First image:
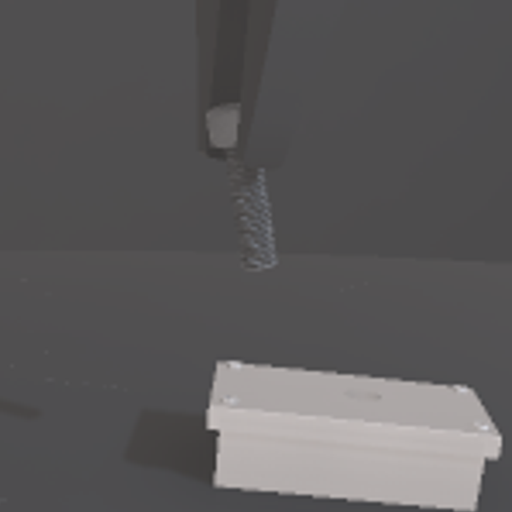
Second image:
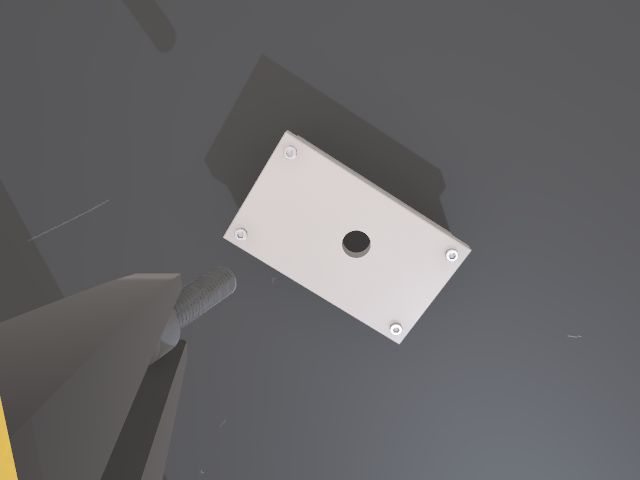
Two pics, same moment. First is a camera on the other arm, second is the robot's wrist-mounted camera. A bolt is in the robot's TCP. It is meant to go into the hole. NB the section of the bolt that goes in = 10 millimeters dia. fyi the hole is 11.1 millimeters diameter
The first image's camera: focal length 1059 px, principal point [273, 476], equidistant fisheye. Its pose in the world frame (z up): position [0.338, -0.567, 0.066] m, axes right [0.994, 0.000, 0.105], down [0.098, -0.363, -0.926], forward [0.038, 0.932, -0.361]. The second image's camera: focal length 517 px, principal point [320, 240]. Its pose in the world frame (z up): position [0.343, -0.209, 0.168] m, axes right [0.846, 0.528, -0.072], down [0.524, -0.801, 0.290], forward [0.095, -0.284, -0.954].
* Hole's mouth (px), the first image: [363, 395]
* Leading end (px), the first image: [259, 264]
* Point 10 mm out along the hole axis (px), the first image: [367, 363]
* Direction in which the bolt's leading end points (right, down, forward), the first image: [0.14, 0.87, 0.47]
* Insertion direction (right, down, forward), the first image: [-0.11, 0.93, 0.36]
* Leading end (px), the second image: [223, 280]
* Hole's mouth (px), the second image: [356, 244]
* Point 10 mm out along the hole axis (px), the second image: [356, 252]
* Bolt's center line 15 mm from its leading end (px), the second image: [197, 297]
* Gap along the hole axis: 40.5 mm
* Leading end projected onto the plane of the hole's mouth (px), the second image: [249, 243]
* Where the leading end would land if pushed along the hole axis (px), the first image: [245, 405]
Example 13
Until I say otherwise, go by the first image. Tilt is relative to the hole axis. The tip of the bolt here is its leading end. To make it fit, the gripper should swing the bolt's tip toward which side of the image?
Left
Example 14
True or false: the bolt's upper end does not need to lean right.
false
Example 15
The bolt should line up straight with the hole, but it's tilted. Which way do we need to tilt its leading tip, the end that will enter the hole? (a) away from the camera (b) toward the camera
b
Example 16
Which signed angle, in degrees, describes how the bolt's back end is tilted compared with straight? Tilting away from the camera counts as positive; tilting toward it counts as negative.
-8°
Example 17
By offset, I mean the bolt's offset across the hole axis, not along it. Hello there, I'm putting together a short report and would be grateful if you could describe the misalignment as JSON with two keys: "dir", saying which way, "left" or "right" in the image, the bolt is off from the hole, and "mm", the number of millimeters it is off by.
{"dir": "left", "mm": 33.8}
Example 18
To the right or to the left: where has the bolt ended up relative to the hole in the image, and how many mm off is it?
To the left, 33.8 mm
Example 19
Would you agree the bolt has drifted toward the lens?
Yes
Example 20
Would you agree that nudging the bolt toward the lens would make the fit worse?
Yes
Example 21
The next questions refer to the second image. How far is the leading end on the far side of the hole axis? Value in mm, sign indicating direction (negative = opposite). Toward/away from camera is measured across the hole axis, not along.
14.0
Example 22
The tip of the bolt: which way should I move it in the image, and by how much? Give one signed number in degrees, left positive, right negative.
15°
